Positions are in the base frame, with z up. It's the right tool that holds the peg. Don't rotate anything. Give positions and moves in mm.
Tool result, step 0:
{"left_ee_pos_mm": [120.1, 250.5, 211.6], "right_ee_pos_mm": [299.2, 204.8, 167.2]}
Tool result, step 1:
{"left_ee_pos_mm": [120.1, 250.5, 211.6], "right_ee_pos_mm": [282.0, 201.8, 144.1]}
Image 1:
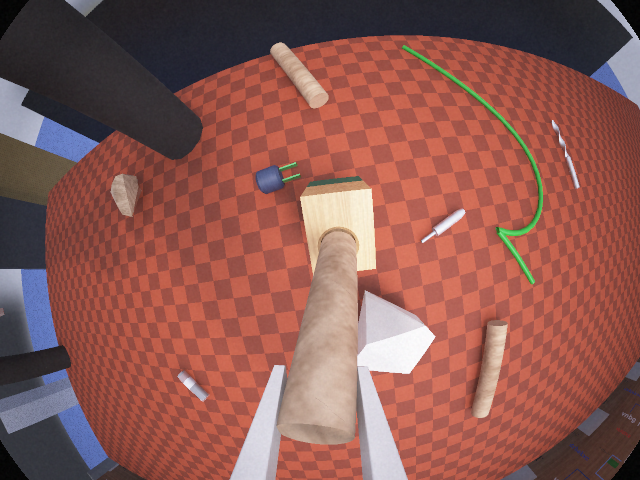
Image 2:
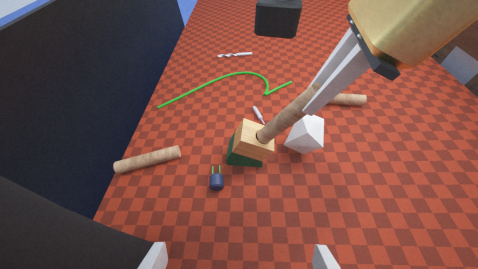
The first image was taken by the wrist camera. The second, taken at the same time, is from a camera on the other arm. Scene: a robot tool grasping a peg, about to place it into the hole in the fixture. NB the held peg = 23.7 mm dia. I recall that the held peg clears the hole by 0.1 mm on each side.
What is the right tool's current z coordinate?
144.1 mm
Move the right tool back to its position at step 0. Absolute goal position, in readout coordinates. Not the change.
[299.2, 204.8, 167.2]
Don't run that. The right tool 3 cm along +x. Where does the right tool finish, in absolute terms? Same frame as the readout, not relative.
[312.0, 201.8, 144.1]
